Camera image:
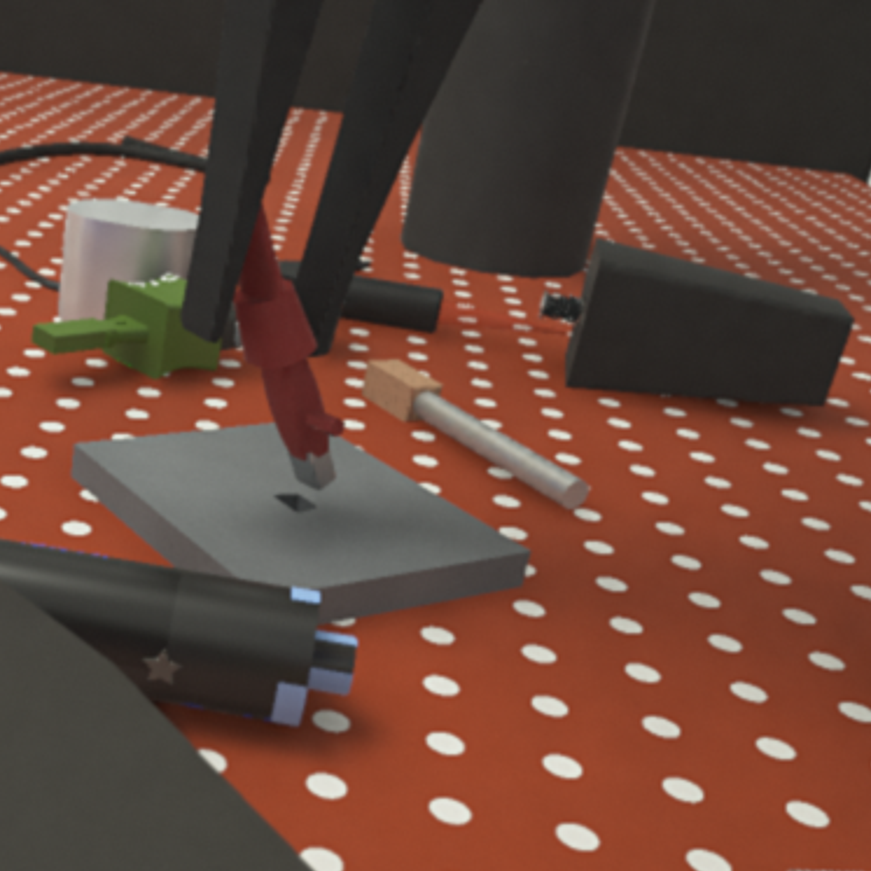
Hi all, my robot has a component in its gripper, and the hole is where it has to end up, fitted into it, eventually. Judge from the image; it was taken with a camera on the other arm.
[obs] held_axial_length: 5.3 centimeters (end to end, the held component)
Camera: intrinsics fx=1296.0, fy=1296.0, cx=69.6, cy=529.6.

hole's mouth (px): (296, 502)
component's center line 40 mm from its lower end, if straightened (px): (359, 254)
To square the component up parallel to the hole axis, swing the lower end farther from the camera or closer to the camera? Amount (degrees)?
closer, 10 degrees
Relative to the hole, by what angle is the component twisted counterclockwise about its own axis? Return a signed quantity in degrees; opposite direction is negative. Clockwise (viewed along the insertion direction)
0
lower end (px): (317, 479)
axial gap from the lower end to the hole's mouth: 5.5 mm
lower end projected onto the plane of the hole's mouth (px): (312, 507)
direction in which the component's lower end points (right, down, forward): [0.34, 0.82, 0.47]
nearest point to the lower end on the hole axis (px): (301, 474)
